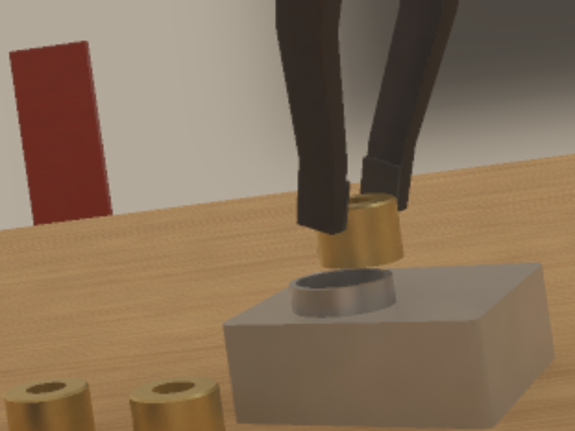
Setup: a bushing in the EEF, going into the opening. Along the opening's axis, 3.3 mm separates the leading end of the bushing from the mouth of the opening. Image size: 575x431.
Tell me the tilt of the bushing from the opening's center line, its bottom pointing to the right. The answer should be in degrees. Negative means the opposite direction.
0
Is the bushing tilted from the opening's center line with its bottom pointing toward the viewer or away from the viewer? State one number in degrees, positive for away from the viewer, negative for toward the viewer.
1
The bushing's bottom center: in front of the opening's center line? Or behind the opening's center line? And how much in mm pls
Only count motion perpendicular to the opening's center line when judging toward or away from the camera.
Can't tell exactly from this view: somewhere between 12.0 mm behind and 28.0 mm behind. I'd look again from closer, or from another side.
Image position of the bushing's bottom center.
[361, 259]
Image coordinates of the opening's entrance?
[340, 278]
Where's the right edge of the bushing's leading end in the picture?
[404, 255]
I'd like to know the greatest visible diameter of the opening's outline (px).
90 px
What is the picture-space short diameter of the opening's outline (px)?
16 px
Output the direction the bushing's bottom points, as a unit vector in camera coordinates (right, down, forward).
[0.15, 0.99, 0.03]
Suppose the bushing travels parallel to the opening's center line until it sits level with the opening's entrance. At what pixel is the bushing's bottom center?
[362, 268]
